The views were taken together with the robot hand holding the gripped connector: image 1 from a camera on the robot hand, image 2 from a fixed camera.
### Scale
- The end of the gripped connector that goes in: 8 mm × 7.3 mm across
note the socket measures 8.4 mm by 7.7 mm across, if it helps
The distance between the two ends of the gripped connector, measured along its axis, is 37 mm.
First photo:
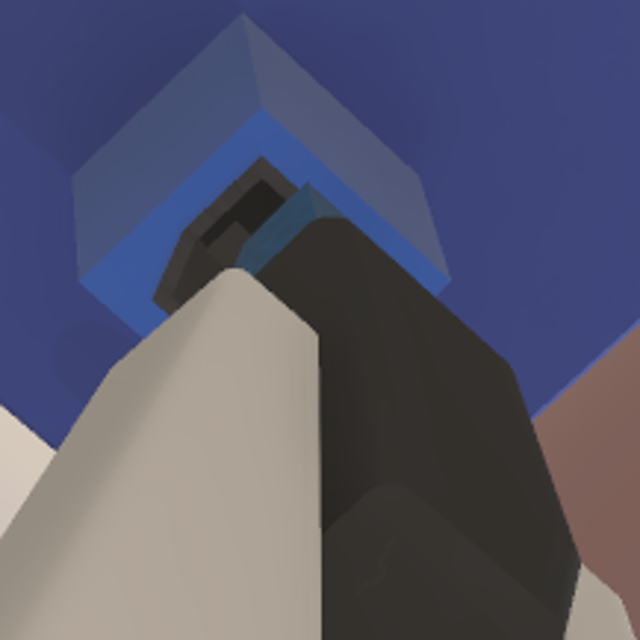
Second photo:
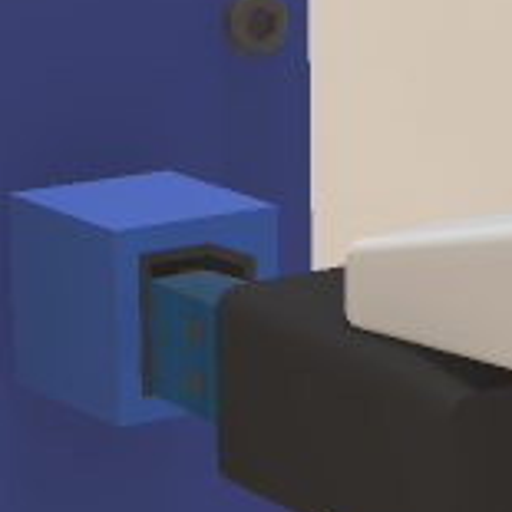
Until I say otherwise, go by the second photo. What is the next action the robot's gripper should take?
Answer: Move the gripped connector 1 mm toward the top of the picture and 2 mm further from the camera. Then guide it straight in.
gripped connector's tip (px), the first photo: (312, 281)
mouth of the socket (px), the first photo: (266, 281)
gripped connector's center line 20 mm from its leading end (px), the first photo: (352, 454)
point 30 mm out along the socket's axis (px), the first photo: (319, 567)
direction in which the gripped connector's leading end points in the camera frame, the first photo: [-0.09, -0.36, 0.93]
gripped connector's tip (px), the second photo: (196, 327)
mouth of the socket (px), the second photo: (198, 315)
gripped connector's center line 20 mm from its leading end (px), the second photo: (362, 399)
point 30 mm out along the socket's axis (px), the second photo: (458, 413)
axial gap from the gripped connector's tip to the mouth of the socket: 4 mm
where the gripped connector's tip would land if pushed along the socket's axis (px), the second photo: (167, 316)
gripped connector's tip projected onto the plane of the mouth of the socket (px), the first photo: (305, 251)
